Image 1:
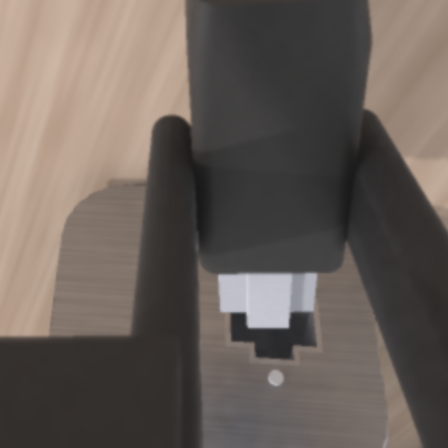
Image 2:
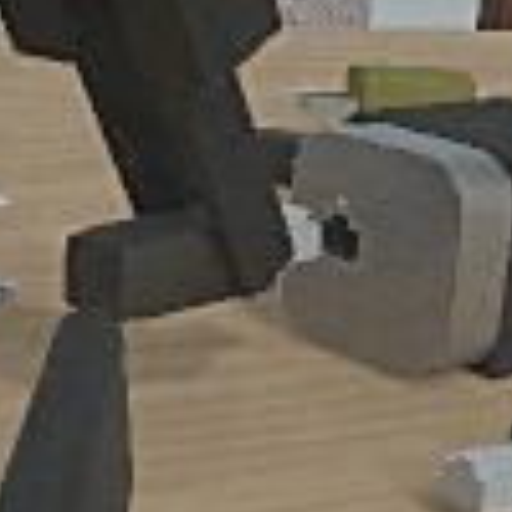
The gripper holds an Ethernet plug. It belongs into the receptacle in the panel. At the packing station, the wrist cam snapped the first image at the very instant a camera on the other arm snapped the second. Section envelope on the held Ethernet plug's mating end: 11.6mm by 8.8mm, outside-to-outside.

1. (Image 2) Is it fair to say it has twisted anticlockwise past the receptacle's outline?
Yes

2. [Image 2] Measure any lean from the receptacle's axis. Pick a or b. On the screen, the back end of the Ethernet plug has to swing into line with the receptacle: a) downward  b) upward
b

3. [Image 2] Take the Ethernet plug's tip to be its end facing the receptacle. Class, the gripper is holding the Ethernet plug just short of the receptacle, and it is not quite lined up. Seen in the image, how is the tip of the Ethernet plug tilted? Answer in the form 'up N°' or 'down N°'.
up 2°

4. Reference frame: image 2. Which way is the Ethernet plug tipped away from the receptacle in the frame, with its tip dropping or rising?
rising

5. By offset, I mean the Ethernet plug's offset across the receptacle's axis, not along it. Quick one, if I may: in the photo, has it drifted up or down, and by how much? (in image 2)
Up, 2.7 mm

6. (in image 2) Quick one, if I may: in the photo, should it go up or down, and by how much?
Down, 2.7 mm

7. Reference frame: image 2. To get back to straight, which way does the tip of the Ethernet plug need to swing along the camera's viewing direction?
Toward the camera

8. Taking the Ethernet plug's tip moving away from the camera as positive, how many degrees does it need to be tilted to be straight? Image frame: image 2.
-4°

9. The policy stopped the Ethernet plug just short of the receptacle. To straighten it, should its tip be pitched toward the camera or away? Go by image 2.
Its tip should be pitched toward the camera.

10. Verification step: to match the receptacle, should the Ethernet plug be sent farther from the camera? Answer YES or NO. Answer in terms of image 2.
YES
